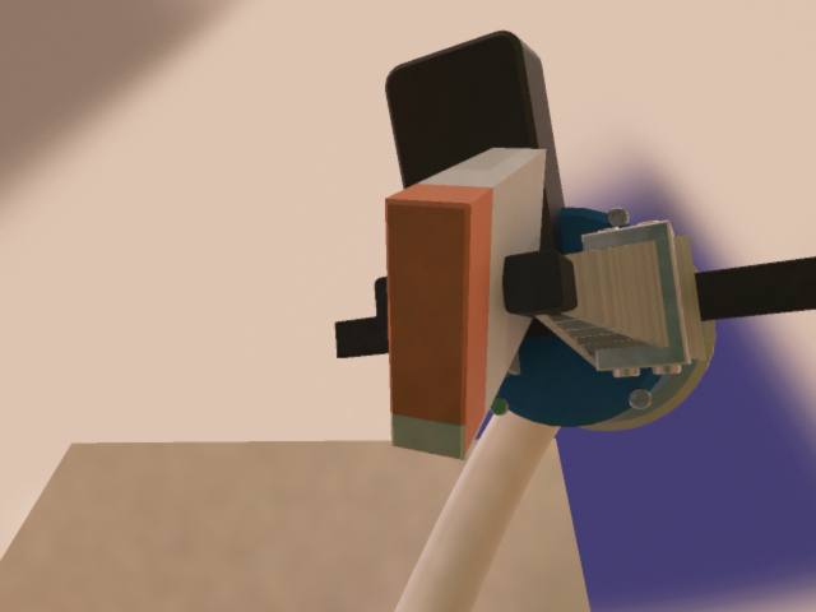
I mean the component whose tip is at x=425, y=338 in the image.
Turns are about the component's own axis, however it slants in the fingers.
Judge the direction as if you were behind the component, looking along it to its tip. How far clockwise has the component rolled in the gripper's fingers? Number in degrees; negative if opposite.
-15
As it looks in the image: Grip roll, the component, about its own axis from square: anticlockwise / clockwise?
Clockwise
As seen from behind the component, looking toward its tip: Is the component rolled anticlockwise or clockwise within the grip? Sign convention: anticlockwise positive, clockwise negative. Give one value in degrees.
15
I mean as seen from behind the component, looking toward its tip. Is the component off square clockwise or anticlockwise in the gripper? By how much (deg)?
Anticlockwise, 15°
